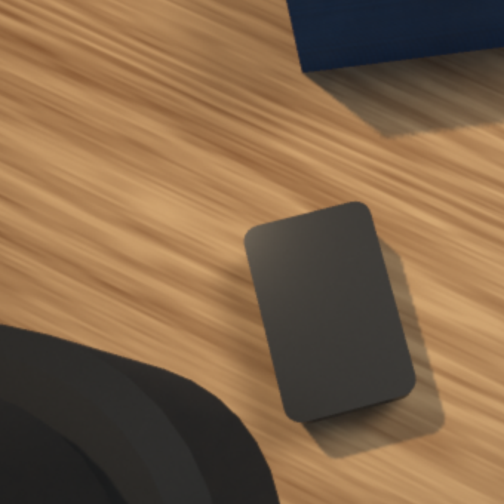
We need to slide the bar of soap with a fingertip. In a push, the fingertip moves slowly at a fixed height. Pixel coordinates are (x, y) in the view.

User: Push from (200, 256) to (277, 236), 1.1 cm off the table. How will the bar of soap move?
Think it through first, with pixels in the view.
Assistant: In the view, it goes mostly right.
The center of mass is at (331, 315).
The push's line passes above the center of mass.
Pushing right, above the center of mass, turns it clockwise.
Answer: It slides, and turns clockwise by about 15° (seen from above).
